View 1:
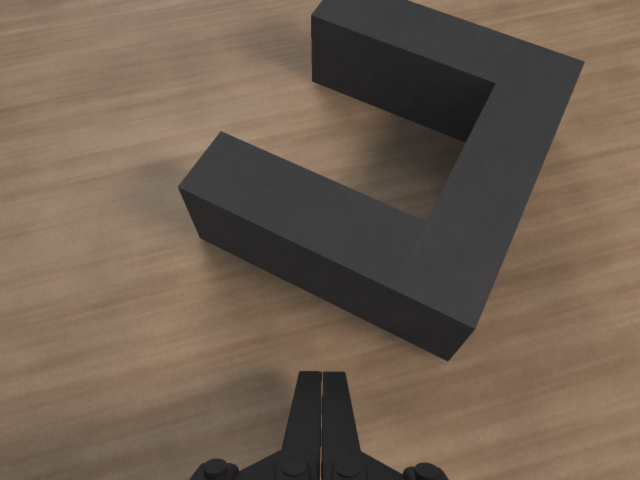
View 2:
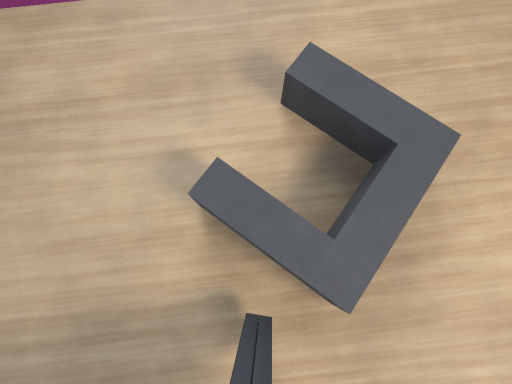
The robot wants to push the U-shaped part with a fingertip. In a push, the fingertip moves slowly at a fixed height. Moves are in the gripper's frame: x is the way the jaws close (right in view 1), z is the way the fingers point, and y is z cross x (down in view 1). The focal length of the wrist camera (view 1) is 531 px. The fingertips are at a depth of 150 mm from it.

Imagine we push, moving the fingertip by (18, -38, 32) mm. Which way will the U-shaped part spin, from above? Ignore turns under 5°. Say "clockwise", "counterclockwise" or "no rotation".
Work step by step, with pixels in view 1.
The push goes from (321, 408) to (380, 251).
In view 1, it goes mostly up.
The center of mass is at (411, 160). Projected to the push's height, it's at (410, 165).
The push's line passes through the center of mass.
Pushing up, through the center of mass, slides it with almost no turn.
Answer: no rotation

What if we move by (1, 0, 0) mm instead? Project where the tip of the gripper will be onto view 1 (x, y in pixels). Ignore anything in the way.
(324, 408)

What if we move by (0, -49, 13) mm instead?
(324, 227)
